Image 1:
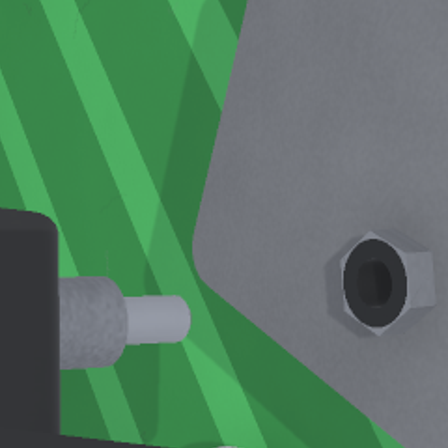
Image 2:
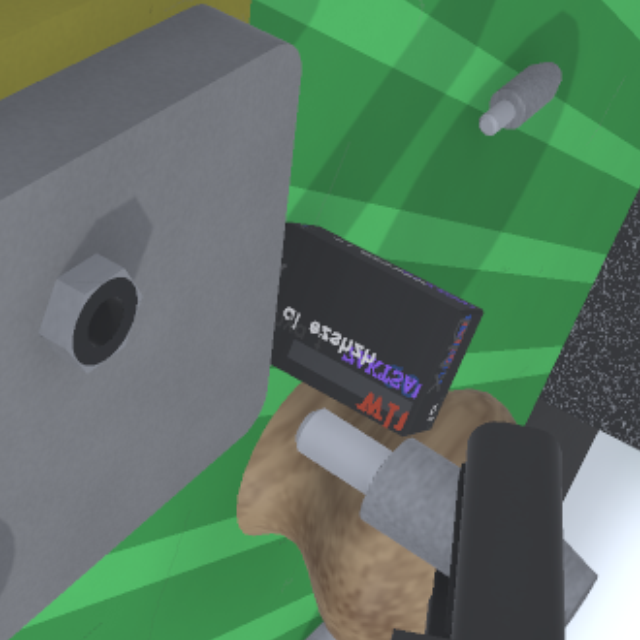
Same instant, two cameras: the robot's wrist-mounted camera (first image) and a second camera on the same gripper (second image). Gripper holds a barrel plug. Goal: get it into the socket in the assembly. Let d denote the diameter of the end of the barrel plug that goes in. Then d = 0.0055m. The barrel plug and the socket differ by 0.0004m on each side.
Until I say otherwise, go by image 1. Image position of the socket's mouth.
(374,283)
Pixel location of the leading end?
(181,318)
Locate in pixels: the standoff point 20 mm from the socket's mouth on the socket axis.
(242,296)
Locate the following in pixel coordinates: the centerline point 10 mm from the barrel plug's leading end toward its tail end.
(109,321)
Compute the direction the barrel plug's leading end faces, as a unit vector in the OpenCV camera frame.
[0.91, -0.04, 0.41]
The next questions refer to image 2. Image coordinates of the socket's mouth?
(105,321)
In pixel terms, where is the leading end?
(306,426)
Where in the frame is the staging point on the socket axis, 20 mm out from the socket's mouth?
(244,399)
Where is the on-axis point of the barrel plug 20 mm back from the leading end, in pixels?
(457,523)
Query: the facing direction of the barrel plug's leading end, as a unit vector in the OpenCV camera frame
[-0.82, -0.54, 0.20]
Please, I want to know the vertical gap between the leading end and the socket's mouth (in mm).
29
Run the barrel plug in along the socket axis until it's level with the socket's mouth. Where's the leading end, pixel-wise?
(101,311)
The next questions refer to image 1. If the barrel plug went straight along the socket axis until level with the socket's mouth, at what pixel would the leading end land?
(373,298)
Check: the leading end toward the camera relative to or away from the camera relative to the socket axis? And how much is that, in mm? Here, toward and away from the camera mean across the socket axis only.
0 mm
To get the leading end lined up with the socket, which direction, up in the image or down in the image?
Up
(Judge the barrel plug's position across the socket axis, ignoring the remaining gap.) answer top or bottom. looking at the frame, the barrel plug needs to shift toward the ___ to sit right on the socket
top
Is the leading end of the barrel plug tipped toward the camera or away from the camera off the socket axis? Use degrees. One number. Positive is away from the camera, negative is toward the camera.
2.9
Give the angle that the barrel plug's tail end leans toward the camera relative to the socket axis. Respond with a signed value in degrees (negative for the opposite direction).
2.9
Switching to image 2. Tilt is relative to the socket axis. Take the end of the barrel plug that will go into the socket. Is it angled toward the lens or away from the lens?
Toward the lens
